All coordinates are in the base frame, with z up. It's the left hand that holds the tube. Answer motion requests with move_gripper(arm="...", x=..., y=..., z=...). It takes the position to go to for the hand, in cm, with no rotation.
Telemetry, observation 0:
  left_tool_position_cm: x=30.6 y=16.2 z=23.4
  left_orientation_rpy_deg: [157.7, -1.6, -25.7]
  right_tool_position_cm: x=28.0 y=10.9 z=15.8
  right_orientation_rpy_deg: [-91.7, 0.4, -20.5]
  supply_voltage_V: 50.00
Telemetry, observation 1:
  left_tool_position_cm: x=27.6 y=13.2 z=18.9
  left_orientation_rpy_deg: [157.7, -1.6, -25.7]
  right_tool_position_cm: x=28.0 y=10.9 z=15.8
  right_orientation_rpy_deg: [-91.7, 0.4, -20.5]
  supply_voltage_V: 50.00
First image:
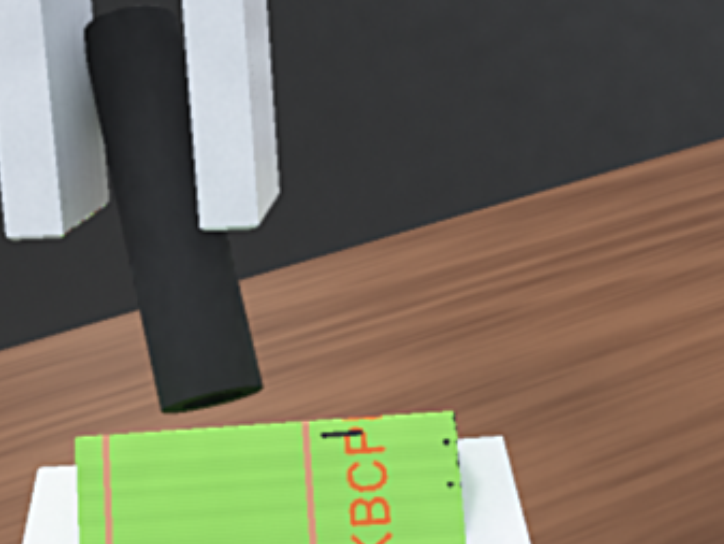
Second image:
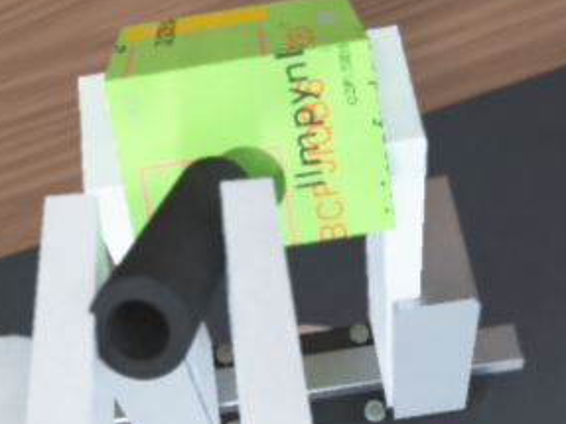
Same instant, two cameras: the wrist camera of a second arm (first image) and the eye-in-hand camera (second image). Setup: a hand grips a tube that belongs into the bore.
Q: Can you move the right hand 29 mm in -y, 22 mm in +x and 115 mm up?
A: move_gripper(arm="right", x=30.2, y=8.0, z=27.3)
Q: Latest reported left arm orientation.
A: [157.7, -1.6, -25.7]
